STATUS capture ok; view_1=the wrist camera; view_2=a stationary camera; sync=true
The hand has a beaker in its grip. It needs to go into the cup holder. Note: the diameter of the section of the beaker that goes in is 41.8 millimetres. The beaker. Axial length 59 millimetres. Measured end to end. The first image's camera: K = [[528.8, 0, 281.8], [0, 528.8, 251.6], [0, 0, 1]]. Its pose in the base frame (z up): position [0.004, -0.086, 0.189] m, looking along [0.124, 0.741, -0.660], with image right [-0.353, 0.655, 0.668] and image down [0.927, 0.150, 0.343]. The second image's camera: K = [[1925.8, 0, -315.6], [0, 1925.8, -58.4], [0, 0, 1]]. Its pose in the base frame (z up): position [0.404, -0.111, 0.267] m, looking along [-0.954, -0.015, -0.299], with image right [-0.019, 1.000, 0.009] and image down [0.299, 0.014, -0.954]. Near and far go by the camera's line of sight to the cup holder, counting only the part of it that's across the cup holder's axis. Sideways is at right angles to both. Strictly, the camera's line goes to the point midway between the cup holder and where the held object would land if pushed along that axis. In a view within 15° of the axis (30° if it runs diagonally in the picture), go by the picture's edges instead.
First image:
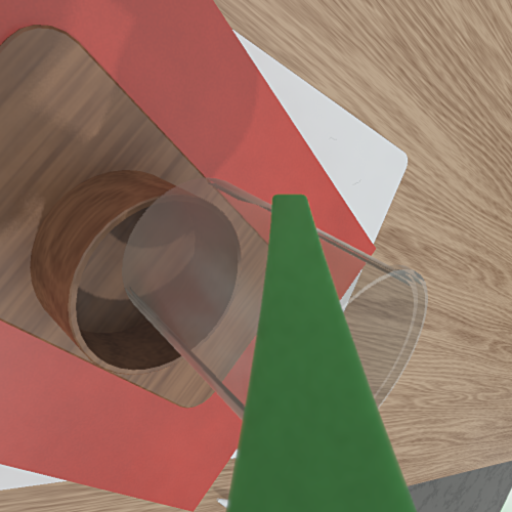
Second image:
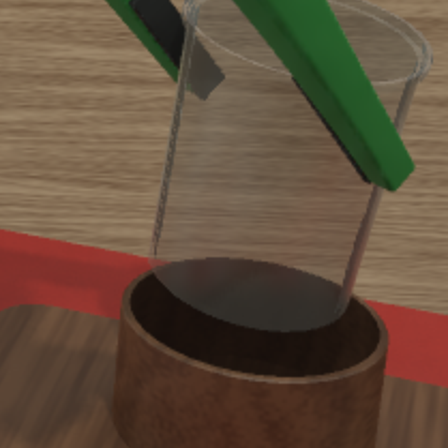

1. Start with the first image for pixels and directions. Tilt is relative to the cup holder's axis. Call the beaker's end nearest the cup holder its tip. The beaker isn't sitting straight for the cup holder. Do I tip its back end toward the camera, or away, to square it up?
Toward
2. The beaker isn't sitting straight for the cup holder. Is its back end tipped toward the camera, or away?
Away
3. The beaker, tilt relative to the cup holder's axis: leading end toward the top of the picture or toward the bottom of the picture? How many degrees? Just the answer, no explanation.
up, 4°
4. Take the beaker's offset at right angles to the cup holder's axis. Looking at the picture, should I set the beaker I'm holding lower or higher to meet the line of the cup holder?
lower
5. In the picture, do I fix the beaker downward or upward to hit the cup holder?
Fix it downward in the picture.
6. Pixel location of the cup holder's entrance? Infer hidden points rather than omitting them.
[165, 288]
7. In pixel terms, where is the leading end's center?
[192, 250]
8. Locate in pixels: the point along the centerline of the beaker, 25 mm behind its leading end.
[251, 295]
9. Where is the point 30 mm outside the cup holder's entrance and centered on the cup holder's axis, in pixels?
[231, 337]
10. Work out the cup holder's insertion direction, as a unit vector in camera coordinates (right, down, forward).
[-0.67, -0.34, 0.66]
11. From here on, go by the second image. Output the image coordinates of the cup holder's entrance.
[252, 315]
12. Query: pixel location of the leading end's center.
[247, 274]
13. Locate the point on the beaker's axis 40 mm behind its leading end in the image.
[287, 109]
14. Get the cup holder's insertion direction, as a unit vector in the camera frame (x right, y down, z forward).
[-0.01, 0.95, 0.30]
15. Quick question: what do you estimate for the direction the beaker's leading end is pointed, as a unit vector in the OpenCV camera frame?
[-0.09, 0.92, 0.39]
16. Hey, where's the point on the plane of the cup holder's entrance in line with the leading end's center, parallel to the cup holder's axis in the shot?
[246, 286]
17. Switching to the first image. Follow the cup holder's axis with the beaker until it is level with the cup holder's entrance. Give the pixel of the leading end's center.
[186, 246]
